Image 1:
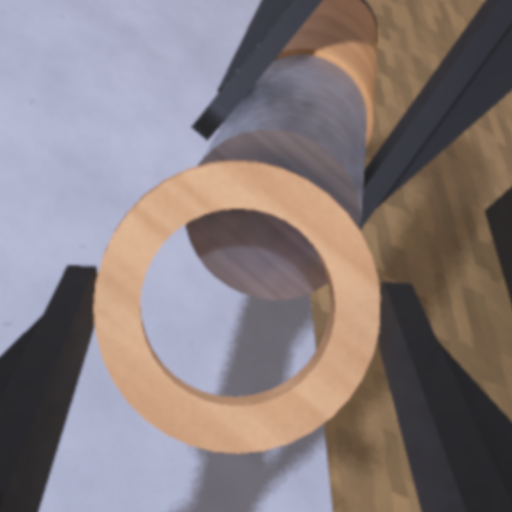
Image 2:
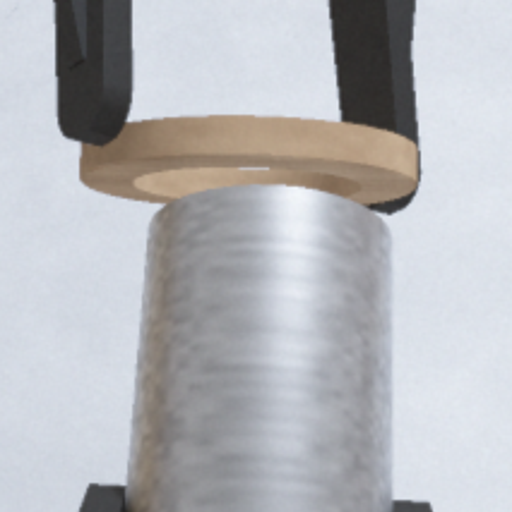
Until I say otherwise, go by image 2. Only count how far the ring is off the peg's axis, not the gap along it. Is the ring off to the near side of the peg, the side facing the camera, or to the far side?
far
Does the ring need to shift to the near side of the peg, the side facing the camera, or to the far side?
near
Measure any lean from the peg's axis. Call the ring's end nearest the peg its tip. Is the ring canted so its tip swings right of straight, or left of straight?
Right
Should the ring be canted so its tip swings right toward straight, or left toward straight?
Left
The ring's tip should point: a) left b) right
a
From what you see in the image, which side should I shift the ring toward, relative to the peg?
The right
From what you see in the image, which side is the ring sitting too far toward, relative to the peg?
The left
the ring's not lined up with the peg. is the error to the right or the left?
to the left
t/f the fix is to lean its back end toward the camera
false
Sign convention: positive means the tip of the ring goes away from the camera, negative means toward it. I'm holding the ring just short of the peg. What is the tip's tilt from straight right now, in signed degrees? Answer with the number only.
17.1
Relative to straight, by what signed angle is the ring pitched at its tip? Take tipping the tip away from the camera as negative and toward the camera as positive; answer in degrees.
-17.1°
